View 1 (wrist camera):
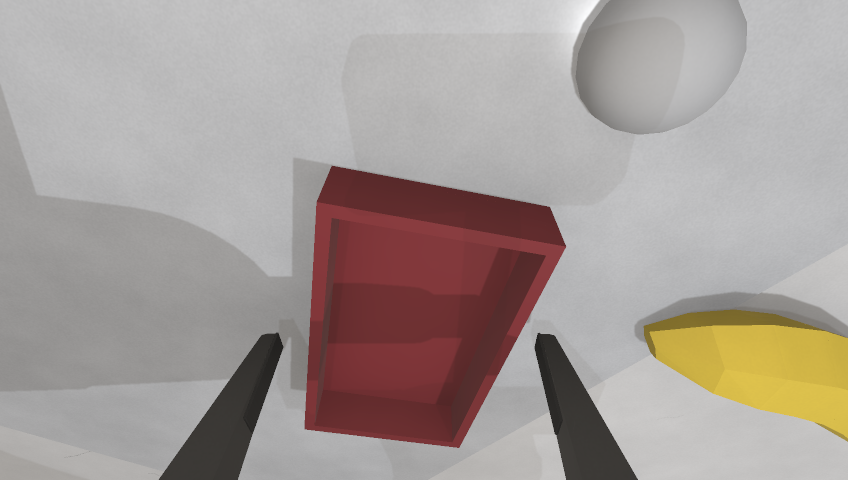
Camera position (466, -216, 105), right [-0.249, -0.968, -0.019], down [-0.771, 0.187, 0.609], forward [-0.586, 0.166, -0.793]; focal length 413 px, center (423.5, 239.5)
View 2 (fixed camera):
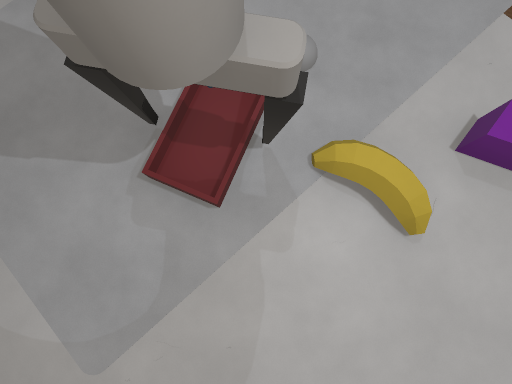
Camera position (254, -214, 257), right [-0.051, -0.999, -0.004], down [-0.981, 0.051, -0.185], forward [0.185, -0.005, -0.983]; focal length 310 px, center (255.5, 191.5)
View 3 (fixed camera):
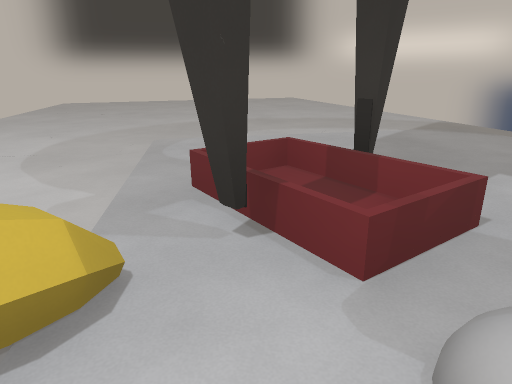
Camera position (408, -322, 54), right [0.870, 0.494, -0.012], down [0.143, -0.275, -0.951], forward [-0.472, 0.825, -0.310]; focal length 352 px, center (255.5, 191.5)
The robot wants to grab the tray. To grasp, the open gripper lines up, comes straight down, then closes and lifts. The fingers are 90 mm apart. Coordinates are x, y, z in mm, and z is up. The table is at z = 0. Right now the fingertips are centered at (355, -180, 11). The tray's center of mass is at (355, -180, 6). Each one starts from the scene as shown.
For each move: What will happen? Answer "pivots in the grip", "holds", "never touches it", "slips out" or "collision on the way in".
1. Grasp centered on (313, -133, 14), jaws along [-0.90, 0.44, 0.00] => holds
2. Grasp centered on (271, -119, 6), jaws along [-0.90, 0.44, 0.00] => collision on the way in
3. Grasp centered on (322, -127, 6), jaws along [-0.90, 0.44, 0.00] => collision on the way in
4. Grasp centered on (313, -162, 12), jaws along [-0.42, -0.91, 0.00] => holds
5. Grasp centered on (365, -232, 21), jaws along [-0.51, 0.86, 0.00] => never touches it
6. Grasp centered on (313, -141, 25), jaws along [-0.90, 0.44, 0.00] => never touches it
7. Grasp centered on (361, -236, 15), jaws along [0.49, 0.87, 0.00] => collision on the way in
